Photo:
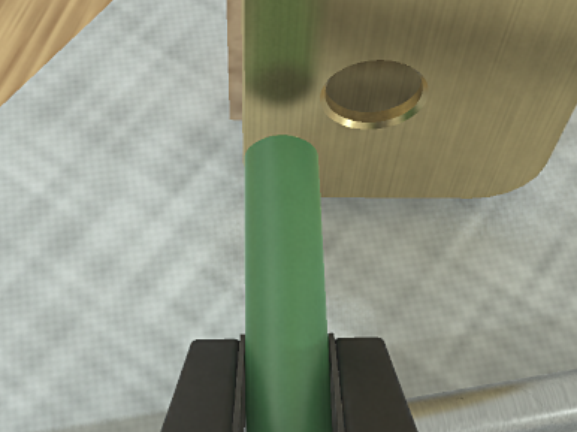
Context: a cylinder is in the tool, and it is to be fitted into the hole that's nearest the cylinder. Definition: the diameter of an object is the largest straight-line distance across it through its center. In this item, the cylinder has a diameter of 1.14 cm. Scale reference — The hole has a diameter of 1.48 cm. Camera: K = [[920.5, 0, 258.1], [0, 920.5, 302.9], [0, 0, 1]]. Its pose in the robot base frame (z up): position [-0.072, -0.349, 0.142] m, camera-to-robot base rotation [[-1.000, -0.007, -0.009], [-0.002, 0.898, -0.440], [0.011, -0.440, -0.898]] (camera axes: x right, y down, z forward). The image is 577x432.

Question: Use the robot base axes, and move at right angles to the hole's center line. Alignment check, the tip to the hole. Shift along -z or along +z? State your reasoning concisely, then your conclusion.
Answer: Move right ≈ 14.4 mm, along [-0.99, 0.00, 0.10]
Move to the far side ≈ -4.8 mm, along [-0.10, 0.00, -0.99]
z: 14.4 × 0.1 + -4.8 × -0.99 = 6.2 mm
Final answer: +z

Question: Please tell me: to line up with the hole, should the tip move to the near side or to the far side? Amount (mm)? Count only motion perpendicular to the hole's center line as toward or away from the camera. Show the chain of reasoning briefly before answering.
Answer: Tip at [281, 154], hole at [373, 96]
Gap along the axis ≈ 6.3 mm
Pushed straight in, it lands at [280, 121]
Its miss has a component of 19.6 px to the far side
Scale that way ≈ 4.08 px/mm
Offset = 19.6 / 4.08 = 4.8 mm
Final answer: Near side, 4.8 mm

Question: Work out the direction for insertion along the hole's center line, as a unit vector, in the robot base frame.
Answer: [0.00, -1.00, 0.00]

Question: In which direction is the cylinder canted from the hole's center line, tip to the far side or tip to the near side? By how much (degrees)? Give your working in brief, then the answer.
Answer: Tip at [281, 154]
30 mm back along its center line: [286, 328]
If it were straight, that would be at [283, 332]
The difference has a component of 3.9 px to the near side
At about 3.0 px/mm, that's 3.9 / 3.0 = 1.3 mm
Its tail end leans asin(1.3 / 30) = 2° that way, so its tip points to the far side
Final answer: Far side, 2 deg

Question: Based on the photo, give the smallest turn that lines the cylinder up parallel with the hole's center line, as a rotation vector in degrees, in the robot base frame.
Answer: [-3, 0, -1]

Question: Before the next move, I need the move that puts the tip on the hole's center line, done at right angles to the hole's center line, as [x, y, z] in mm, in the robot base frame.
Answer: [-13.9, 0.0, 6.2]
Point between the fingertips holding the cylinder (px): [287, 358]
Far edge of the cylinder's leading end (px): [283, 173]
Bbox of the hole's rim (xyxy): [325, 63, 423, 126]
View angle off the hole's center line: 52 deg
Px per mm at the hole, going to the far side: 4.2
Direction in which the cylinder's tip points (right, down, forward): [-0.01, -0.88, 0.48]
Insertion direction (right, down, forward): [0.00, -0.90, 0.44]
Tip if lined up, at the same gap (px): [376, 130]
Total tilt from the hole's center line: 3 deg
